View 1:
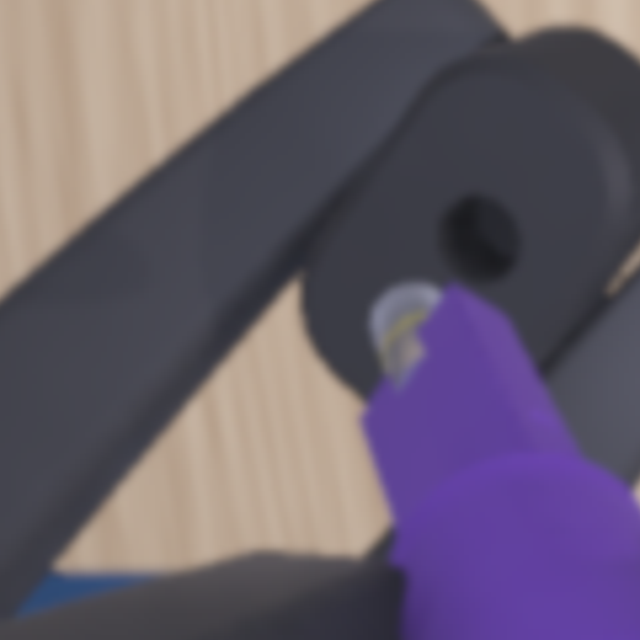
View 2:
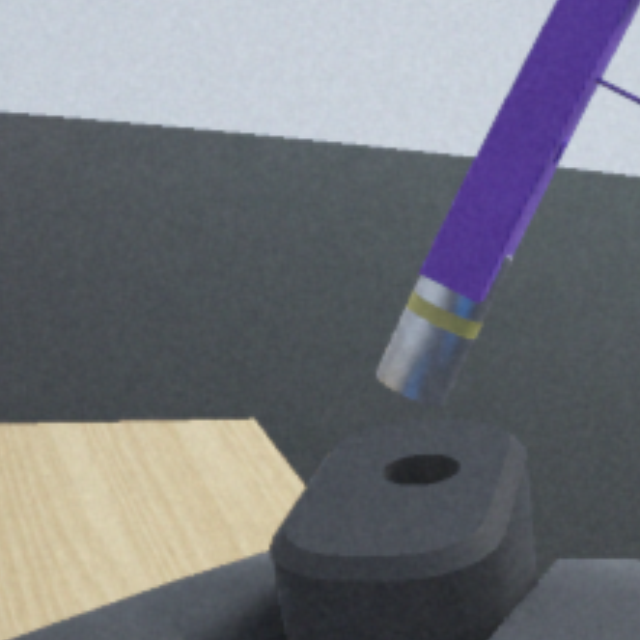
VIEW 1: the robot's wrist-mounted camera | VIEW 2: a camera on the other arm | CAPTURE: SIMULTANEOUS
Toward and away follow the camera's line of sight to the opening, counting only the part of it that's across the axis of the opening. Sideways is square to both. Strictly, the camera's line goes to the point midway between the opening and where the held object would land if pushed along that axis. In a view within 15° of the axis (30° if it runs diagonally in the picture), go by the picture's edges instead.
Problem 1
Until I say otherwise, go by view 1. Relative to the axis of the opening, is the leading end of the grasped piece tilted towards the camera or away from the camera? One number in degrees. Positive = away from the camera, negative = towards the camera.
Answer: 22
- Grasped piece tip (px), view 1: (411, 322)
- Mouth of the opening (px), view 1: (478, 240)
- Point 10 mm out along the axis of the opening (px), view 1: (418, 278)
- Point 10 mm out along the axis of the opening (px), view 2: (407, 327)
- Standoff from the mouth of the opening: 7 mm
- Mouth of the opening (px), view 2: (421, 469)

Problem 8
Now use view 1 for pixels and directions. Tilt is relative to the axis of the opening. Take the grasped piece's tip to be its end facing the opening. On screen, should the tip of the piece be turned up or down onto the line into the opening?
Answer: down

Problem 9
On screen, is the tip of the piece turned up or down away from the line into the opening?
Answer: up
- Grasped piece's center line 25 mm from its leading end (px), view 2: (585, 32)
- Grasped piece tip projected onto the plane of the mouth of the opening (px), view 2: (420, 491)

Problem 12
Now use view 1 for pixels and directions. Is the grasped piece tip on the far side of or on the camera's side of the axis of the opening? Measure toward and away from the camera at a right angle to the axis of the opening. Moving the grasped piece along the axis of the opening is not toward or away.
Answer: Far side

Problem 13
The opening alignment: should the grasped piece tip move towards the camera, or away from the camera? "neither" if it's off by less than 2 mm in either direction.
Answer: Towards
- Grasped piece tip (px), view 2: (409, 390)
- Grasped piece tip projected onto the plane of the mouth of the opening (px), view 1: (453, 293)
